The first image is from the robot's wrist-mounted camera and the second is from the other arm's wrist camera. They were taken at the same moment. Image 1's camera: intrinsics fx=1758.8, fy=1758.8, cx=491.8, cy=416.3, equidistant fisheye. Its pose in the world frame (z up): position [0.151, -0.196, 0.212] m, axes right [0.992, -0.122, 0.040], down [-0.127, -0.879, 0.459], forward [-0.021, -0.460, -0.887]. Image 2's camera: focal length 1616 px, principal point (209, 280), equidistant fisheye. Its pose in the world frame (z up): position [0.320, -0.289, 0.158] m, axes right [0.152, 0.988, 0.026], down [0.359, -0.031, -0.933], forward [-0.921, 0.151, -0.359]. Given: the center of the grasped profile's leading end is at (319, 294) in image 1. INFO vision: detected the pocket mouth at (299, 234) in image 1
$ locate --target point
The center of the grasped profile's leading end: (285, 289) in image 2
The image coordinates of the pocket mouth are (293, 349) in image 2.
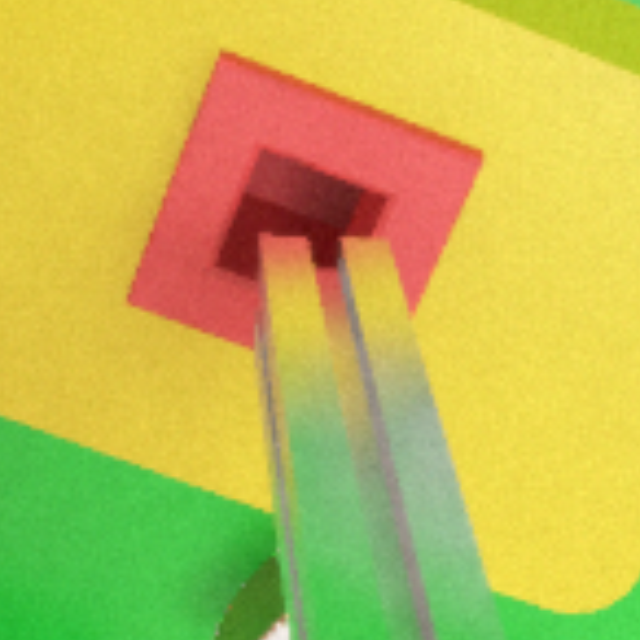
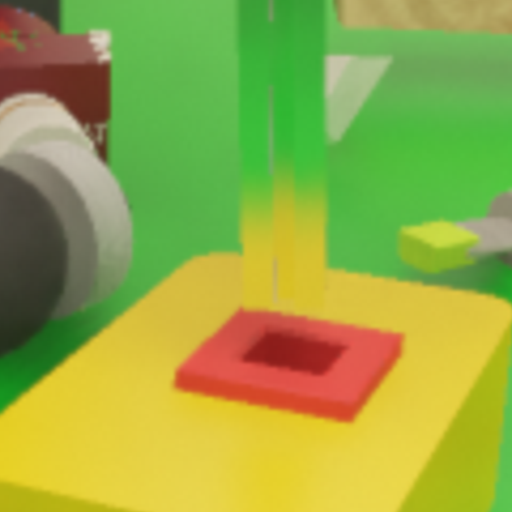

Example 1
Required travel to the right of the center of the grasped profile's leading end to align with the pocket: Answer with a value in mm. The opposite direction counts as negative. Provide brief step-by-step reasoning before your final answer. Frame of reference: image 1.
Tip at (319, 294), pocket at (299, 234)
Gap along the axis ≈ 9.1 mm
Pushed straight in, it lands at (324, 251)
Its miss has a component of 26.9 px to the right
Scale that way ≈ 11.95 px/mm
Offset = 26.9 / 11.95 = 2.3 mm
=> -2.3
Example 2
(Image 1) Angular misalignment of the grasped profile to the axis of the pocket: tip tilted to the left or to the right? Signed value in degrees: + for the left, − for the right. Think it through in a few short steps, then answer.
Tip at (319, 294)
30 mm back along its center line: (361, 501)
If it were straight, that would be at (296, 481)
The difference has a component of 66.8 px to the right
At about 15.6 px/mm, that's 66.8 / 15.6 = 4.3 mm
Its rear end leans asin(4.3 / 30) = 8° that way, so its tip points to the left
=> 8
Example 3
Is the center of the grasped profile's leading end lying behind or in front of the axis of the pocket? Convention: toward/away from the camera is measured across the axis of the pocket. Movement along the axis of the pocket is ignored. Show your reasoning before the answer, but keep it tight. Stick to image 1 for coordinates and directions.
Image 1: tip at (319, 294), pocket at (299, 234)
Image 2: tip at (285, 289), pocket at (293, 349)
Let g be the gap along the axis, d the offset away from image 1's camera, and s the offset to the right in image 1
s ≈ 2.3 mm
In image 1 it looks 4.4 mm out along the axis: 0.37 g + 0.93 d - 0.02 s = 4.4
In image 2 it looks 7.5 mm out along the axis: 0.92 g + 0.03 d - 0.4 s = 7.5
Solving: g = 9.1 mm, d = 1.2 mm
=> behind
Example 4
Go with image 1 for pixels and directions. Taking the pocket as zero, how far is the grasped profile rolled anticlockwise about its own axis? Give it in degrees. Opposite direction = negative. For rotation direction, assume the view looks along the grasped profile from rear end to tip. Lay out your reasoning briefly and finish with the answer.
Across its tip, its midline runs from (256, 293) to (381, 295)
Matched to the pocket, that would run from (260, 276) to (377, 312)
So it's rolled about 17° anticlockwise
=> 17
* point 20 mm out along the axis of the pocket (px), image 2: (300, 202)
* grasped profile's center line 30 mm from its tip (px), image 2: (283, 65)
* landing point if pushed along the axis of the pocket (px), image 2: (282, 355)
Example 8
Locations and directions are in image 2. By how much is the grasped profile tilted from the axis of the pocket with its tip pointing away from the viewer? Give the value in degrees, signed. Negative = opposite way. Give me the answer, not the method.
8
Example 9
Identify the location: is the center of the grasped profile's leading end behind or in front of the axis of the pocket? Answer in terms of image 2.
in front
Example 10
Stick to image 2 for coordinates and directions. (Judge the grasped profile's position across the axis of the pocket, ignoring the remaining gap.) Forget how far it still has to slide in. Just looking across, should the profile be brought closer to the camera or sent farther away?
farther away
